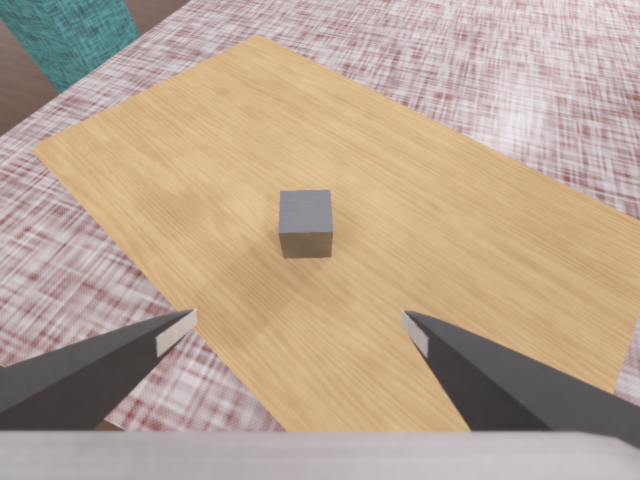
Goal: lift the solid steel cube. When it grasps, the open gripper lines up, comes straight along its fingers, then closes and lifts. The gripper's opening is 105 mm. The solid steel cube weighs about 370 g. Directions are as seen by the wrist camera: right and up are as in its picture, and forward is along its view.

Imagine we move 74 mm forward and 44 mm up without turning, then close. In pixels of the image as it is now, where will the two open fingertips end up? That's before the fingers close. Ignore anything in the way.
[236, 234] and [374, 234]

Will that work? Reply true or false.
true
